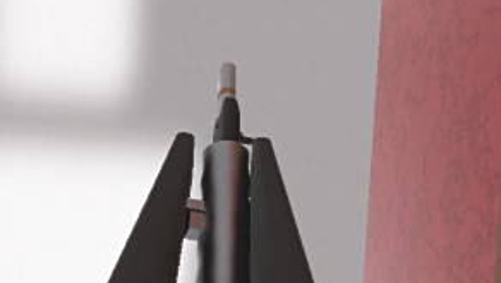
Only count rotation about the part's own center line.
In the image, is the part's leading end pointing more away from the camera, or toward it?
Away

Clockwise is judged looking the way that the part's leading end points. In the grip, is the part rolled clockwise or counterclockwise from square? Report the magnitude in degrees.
15 deg clockwise

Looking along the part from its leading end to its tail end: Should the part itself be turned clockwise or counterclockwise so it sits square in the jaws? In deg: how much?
15 deg clockwise

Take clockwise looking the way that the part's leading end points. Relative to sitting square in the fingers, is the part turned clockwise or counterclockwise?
Clockwise
